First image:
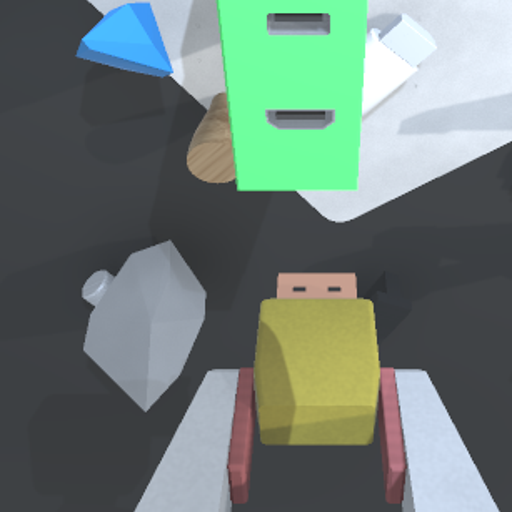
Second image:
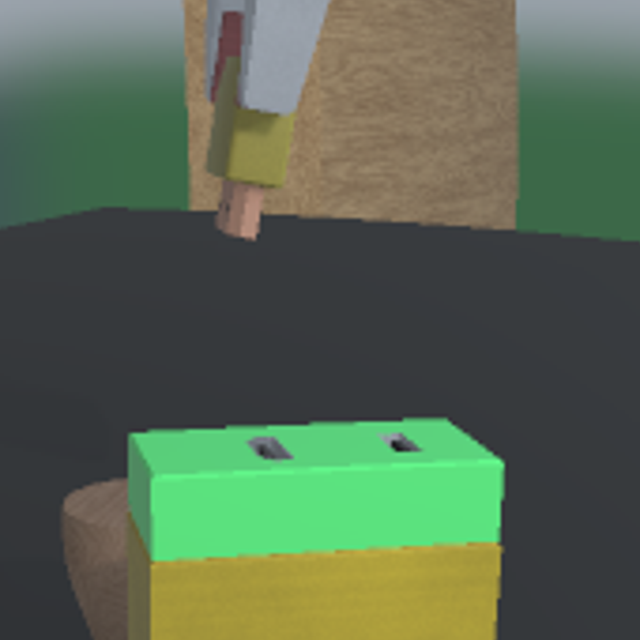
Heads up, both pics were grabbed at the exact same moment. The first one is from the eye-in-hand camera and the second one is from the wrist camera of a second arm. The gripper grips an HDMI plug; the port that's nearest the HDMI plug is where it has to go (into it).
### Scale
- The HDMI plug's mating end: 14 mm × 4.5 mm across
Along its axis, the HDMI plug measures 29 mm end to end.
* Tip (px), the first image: (316, 282)
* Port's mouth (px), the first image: (300, 119)
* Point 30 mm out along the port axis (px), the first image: (297, 220)
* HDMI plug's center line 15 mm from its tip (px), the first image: (316, 346)
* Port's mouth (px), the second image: (268, 448)
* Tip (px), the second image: (233, 233)
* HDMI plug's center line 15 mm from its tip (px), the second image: (248, 145)
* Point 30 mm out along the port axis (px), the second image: (268, 281)
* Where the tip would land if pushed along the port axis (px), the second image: (235, 456)
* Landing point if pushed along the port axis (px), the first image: (316, 141)
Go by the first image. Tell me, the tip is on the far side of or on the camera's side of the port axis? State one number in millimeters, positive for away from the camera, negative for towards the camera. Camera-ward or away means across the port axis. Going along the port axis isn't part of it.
6.7
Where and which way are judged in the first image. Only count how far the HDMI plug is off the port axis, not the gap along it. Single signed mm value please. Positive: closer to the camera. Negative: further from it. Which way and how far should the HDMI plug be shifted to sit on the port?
6.7
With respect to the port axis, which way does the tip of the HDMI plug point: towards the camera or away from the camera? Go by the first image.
Away
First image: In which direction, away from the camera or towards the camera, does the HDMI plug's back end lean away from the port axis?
Towards
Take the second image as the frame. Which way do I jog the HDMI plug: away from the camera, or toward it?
away
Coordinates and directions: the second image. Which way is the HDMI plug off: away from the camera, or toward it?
toward
